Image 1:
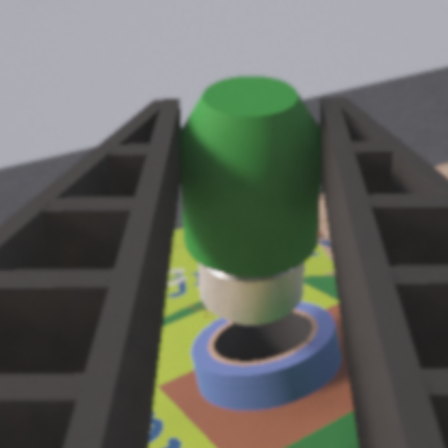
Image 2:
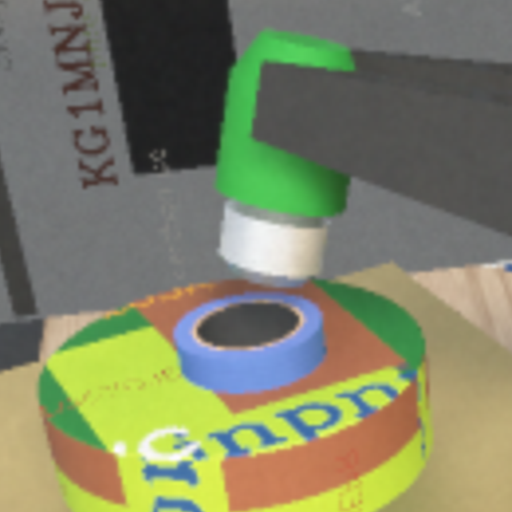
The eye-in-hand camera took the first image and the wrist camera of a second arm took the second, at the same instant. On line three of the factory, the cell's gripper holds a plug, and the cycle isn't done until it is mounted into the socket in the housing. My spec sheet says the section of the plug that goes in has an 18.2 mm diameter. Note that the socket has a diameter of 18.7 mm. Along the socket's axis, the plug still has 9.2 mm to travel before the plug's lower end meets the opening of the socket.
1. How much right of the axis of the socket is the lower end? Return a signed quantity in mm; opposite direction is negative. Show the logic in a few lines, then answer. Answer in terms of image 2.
Lower end at (268, 276), socket at (248, 325)
Gap along the axis ≈ 9.2 mm
Pushed straight in, it lands at (274, 323)
Its miss has a component of 26.8 px right
Scale that way ≈ 5.54 px/mm
Offset = 26.8 / 5.54 = 4.8 mm
So: 4.8

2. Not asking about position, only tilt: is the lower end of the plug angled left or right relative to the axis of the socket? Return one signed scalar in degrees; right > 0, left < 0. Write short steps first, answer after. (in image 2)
Lower end at (268, 276)
30 mm back along its center line: (295, 103)
If it were straight, that would be at (243, 107)
The difference has a component of 52.8 px right
At about 5.97 px/mm, that's 52.8 / 5.97 = 8.8 mm
Its tail end leans asin(8.8 / 30) = 17° that way, so its lower end points left
So: -17

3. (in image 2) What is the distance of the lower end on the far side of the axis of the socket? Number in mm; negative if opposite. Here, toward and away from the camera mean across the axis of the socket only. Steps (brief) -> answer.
Image 2: lower end at (268, 276), socket at (248, 325)
Image 1: lower end at (252, 300), socket at (262, 335)
Let g be the gap along the axis, d the offset away from image 2's camera, and s the offset to the right in image 2
s ≈ 4.8 mm
In image 2 it looks 7.9 mm out along the axis: 0.91 g + 0.42 d = 7.9
In image 1 it looks -0.5 mm across the axis (right is positive): 1.0 d + 0.09 s = -0.5
Solving: g = 9.1 mm, d = -0.9 mm
So: -0.9

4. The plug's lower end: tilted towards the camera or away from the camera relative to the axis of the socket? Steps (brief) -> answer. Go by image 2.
If it were straight, the plug would be seen about 67° from end-on
It's seen about 75° from end-on
Its tail end leans 75 - 67 = 8° away from the camera, so its lower end points towards the camera
So: Towards
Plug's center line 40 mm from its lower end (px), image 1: (250, 95)
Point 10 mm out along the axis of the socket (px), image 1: (251, 284)
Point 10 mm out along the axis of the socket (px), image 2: (239, 273)
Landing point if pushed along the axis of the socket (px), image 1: (262, 348)

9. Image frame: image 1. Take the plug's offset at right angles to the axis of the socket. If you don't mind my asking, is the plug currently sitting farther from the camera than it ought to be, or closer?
closer

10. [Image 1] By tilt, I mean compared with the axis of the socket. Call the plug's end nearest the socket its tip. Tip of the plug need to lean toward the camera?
Yes
